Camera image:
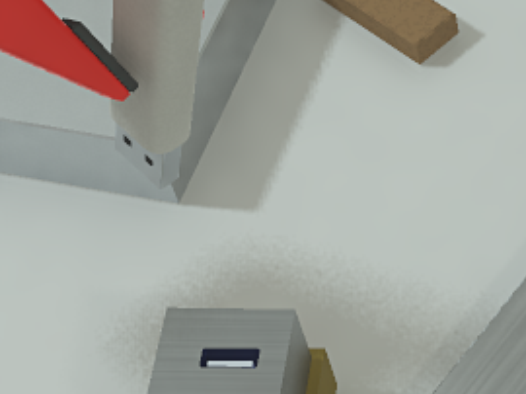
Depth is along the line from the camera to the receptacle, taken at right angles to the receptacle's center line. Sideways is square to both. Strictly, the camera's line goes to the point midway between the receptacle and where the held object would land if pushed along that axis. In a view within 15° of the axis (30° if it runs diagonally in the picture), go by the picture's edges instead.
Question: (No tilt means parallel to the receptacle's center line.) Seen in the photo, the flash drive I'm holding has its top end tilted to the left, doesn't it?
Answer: No

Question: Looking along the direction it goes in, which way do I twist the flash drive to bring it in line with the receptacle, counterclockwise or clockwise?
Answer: Twist it 37° counterclockwise.

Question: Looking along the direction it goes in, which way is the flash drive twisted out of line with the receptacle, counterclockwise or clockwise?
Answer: It's twisted 37° clockwise out of line.

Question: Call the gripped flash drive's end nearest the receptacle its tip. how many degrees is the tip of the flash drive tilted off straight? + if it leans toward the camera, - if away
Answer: -10°
